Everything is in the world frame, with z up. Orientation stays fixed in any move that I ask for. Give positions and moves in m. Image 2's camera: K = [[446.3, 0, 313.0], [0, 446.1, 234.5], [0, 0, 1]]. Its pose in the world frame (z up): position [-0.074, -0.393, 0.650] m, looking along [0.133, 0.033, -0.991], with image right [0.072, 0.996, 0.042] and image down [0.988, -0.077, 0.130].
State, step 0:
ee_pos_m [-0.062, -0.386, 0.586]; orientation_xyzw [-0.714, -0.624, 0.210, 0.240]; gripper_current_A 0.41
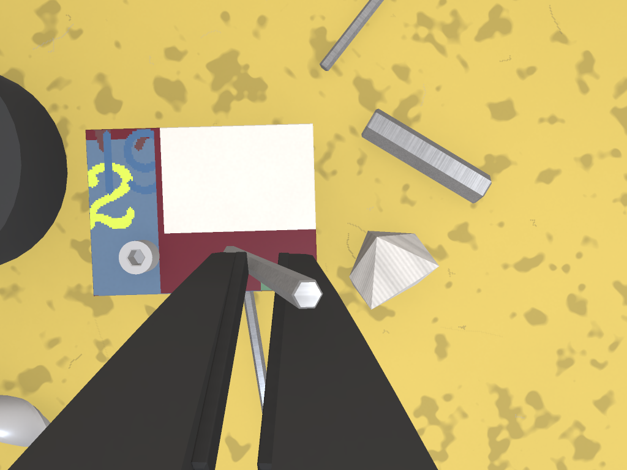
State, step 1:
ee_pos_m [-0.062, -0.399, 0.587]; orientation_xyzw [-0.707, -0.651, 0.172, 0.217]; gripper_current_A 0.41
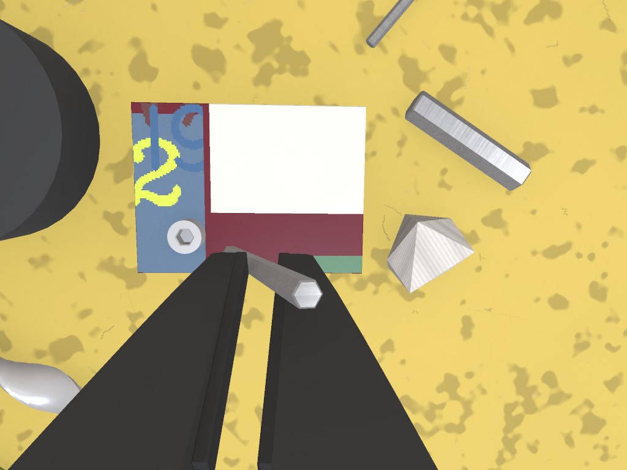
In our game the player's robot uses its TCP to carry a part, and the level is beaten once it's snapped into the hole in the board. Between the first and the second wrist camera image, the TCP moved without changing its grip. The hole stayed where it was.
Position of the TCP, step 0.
[-0.062, -0.386, 0.586]
